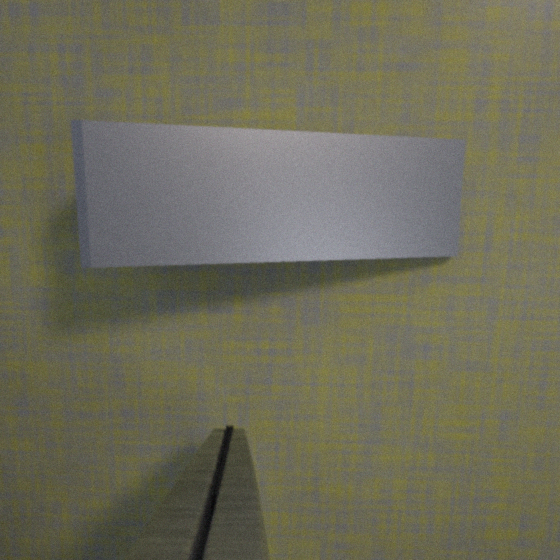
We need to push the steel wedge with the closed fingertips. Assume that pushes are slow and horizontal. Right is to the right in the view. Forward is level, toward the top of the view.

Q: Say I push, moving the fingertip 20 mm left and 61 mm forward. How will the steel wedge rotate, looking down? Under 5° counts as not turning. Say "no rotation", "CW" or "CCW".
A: CW
